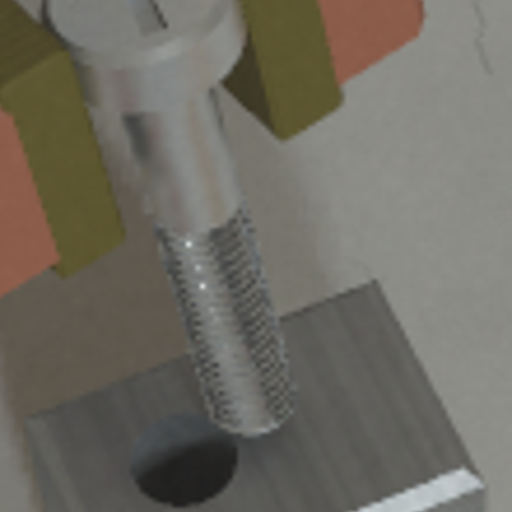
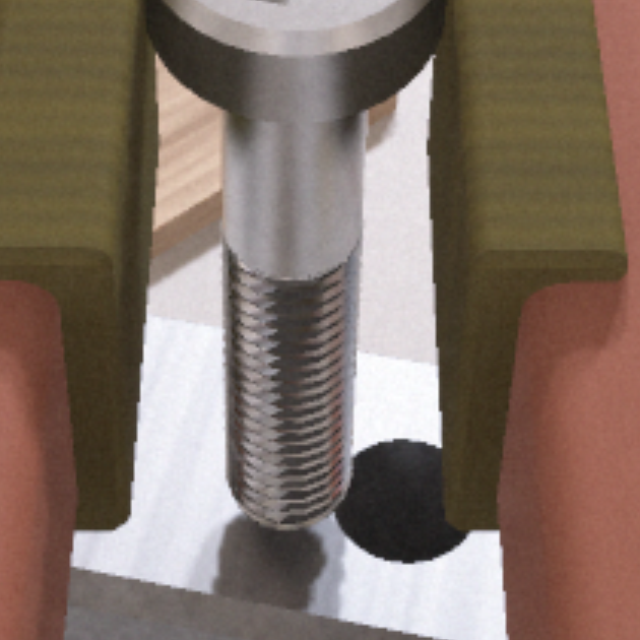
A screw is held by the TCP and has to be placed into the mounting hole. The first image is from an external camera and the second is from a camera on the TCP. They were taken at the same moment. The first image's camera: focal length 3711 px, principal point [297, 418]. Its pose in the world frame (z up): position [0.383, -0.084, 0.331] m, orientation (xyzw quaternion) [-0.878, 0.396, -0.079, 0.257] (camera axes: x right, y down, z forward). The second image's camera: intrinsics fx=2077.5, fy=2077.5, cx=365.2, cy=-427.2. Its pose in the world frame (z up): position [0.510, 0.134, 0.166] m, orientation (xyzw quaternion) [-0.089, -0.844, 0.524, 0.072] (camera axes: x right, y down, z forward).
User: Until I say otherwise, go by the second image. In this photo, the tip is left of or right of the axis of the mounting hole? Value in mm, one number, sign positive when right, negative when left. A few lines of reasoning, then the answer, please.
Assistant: Tip at [288, 473], mounting hole at [405, 499]
Gap along the axis ≈ 2.1 mm
Pushed straight in, it lands at [288, 497]
Its miss has a component of 117.1 px left
Scale that way ≈ 15.77 px/mm
Offset = 117.1 / 15.77 = 7.4 mm
So: -7.4
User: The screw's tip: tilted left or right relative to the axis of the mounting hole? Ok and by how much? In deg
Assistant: 0 deg
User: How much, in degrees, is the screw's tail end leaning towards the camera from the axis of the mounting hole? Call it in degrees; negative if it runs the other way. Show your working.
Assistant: Tip at [288, 473]
30 mm back along its center line: [293, 175]
If it were straight, that would be at [294, 98]
The difference has a component of 68.9 px closer to the camera
At about 12.35 px/mm, that's 68.9 / 12.35 = 5.6 mm
Its tail end leans asin(5.6 / 30) = 11° that way, so its tip points farther from the camera
So: 11
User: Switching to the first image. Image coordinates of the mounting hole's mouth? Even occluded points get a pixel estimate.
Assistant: [183, 459]
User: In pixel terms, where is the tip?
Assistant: [252, 402]
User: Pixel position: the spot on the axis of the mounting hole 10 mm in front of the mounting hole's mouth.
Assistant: [172, 399]
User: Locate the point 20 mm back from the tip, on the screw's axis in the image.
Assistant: [208, 248]
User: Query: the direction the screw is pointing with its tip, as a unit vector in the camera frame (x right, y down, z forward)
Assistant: [0.17, 0.63, 0.76]
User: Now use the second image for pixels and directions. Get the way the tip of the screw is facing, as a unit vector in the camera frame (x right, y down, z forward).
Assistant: [-0.03, 0.80, 0.60]
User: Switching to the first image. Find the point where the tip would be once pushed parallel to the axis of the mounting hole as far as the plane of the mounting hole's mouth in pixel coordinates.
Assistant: [254, 415]
